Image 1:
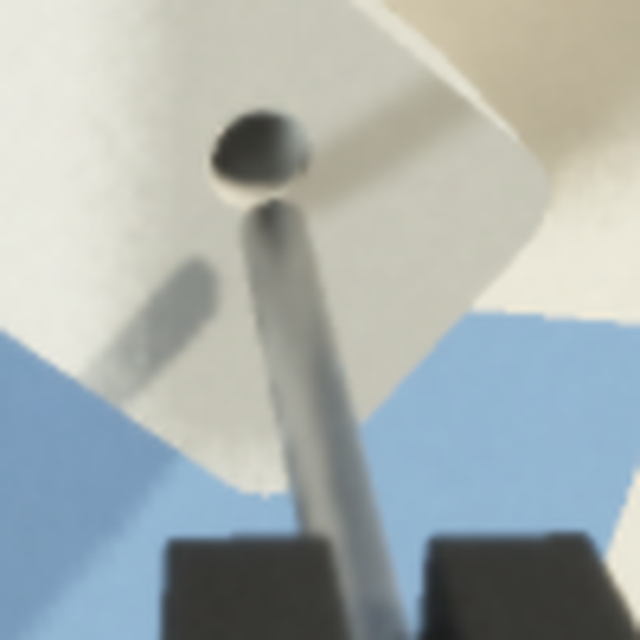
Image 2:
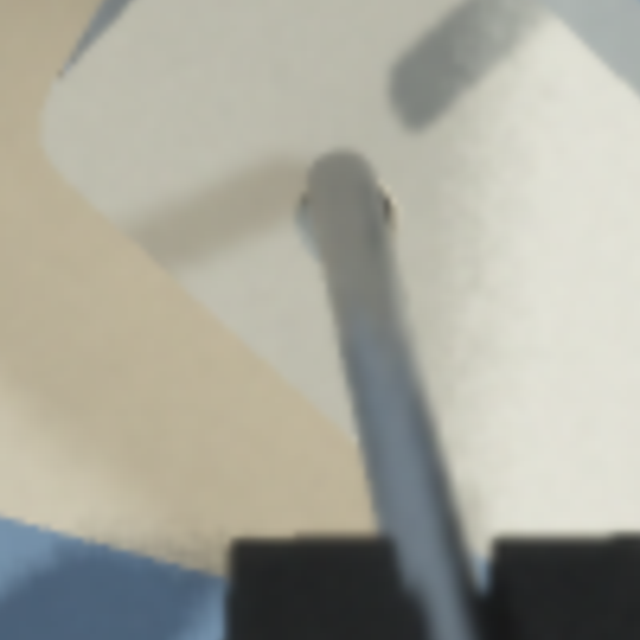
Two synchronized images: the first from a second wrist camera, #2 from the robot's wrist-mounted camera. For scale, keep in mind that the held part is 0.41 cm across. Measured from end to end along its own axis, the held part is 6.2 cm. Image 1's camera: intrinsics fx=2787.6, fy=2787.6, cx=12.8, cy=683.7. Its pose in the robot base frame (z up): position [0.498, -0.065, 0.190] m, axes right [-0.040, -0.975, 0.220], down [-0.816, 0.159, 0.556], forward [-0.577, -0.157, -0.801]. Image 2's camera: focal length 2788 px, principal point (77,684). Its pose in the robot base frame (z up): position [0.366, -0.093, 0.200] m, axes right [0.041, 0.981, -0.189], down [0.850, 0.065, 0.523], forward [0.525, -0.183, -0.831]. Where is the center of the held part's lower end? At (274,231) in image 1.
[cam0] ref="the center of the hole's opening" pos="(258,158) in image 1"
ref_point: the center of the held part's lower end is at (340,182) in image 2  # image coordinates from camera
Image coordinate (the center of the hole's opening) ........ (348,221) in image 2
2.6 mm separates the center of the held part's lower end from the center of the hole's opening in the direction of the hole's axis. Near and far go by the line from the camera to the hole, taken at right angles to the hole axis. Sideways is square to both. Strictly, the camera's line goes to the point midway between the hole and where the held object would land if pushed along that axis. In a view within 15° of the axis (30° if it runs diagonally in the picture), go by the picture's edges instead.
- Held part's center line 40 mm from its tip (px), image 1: (355,593)
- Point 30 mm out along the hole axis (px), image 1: (434,405)
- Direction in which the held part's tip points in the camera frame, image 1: [-0.02, -0.55, 0.83]
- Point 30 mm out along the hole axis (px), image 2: (282,453)
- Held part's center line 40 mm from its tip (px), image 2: (423,536)
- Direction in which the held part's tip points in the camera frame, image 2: [-0.02, -0.55, 0.83]
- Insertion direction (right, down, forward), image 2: [0.19, -0.52, 0.83]
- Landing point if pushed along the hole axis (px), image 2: (345,165)
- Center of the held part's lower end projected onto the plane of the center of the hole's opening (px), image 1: (260,212)
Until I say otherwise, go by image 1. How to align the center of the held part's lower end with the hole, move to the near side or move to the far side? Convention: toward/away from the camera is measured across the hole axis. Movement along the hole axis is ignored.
Near side
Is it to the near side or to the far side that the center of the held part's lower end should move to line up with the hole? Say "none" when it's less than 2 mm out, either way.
Near side
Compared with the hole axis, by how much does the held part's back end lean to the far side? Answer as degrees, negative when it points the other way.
-7.8
